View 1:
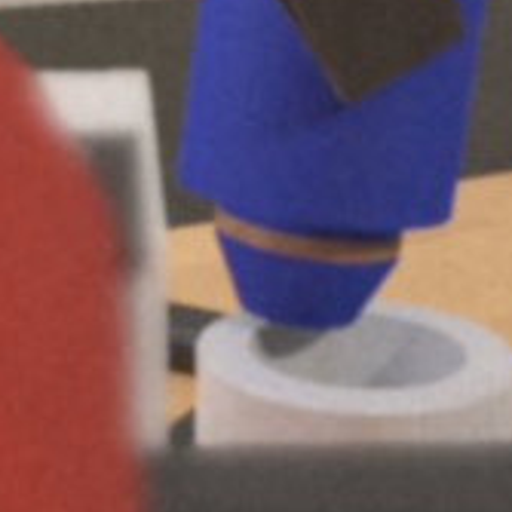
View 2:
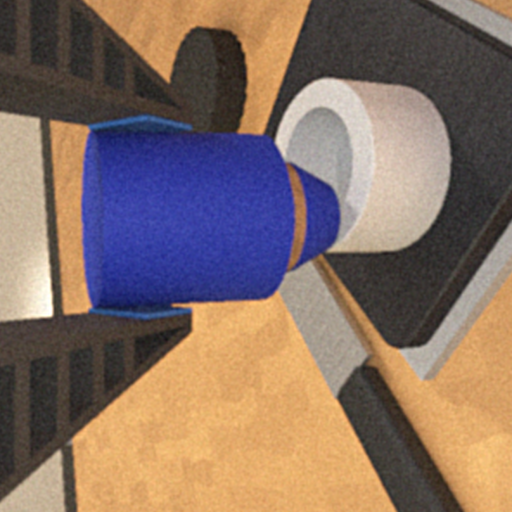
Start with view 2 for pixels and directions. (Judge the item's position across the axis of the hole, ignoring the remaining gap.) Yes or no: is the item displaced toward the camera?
Yes
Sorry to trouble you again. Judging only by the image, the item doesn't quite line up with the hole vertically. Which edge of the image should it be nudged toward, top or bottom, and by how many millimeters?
Top, 12.0 mm
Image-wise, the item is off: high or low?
Low
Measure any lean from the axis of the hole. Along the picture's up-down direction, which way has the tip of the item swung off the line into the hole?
Upward
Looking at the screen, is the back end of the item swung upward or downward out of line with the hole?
downward
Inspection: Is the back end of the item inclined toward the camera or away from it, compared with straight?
The back end is inclined 7° away from the camera.
